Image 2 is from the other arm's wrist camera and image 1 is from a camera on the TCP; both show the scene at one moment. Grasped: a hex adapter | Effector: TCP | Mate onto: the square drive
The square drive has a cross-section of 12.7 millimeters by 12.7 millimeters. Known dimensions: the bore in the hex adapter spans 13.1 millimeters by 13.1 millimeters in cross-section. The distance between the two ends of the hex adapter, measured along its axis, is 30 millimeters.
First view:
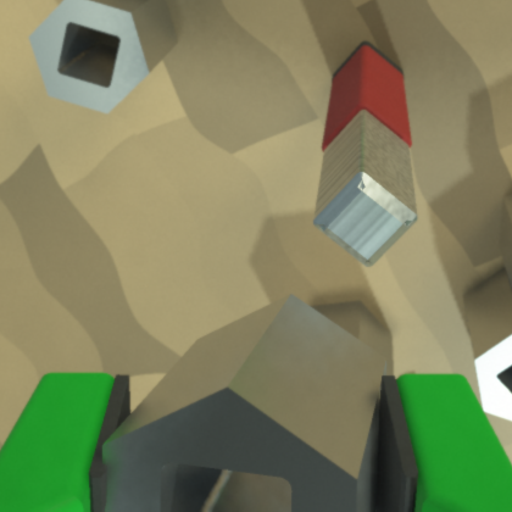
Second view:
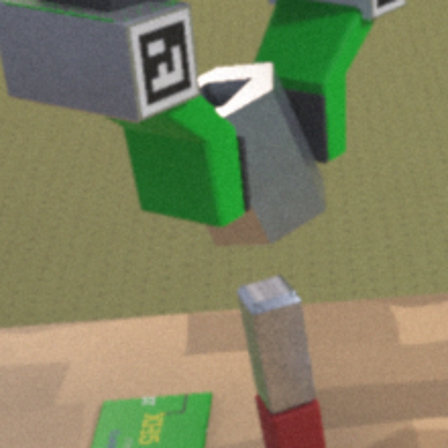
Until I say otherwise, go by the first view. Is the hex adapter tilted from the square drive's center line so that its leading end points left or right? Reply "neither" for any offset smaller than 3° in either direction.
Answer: right

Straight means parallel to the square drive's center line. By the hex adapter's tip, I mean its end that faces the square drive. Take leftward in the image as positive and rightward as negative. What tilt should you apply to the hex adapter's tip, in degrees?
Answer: 7.4°

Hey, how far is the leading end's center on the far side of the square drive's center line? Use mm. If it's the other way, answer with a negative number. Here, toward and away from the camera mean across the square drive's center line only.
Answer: 12

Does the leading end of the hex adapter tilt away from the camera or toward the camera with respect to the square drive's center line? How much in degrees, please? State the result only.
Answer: away, 13.2°

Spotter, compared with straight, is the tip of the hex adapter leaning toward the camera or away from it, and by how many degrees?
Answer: Away from the camera, 13.2°
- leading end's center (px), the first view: [288, 402]
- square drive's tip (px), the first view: [364, 225]
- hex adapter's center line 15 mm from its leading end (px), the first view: [261, 458]
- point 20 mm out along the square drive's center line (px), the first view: [363, 290]
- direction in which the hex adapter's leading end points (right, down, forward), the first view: [0.20, -0.04, 0.98]
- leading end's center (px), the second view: [271, 213]
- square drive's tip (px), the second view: [267, 289]
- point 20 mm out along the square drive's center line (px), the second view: [255, 220]
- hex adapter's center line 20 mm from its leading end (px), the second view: [234, 136]
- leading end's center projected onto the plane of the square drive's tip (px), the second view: [289, 318]
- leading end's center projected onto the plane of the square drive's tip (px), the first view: [305, 286]

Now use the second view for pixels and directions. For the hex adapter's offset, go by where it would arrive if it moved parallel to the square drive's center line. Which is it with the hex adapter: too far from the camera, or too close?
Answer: Too close to the camera, 14 mm.

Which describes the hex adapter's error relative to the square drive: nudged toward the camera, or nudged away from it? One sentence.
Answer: It's nudged toward the camera.
